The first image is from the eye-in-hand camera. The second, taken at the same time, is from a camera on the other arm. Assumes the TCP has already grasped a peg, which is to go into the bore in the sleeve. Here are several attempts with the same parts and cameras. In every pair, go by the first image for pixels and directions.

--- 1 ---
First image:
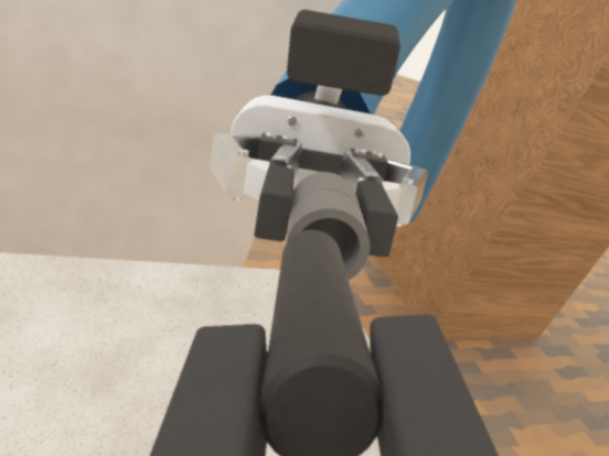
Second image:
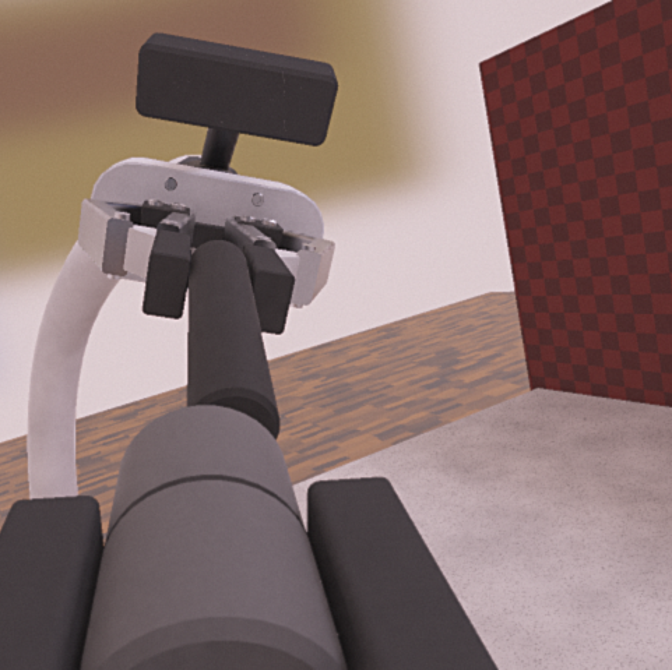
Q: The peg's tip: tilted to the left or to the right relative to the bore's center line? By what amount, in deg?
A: left, 1.2 deg
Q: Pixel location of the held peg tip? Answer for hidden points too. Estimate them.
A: (311, 257)
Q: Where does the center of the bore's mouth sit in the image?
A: (328, 248)

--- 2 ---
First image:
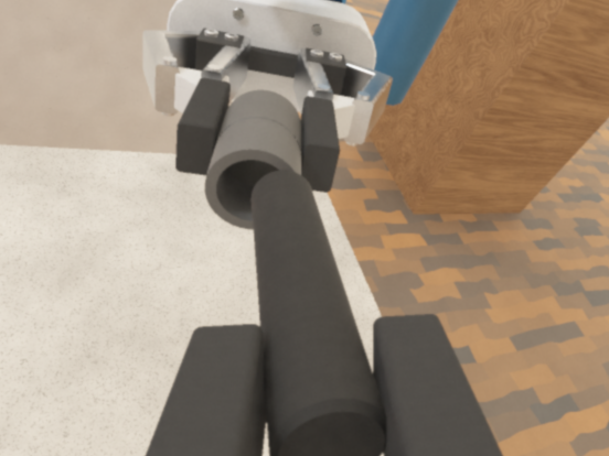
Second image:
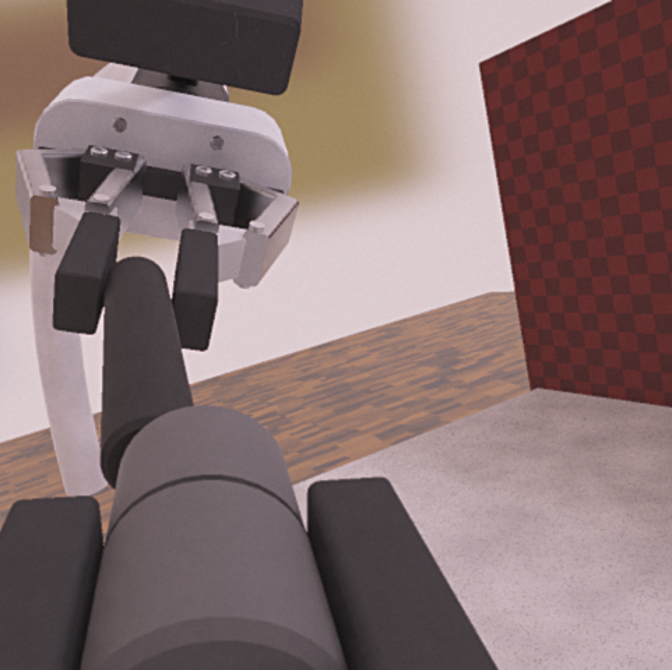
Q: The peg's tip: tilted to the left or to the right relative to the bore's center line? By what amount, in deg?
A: left, 5.9 deg
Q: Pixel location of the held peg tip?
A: (282, 196)
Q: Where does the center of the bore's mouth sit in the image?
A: (253, 191)
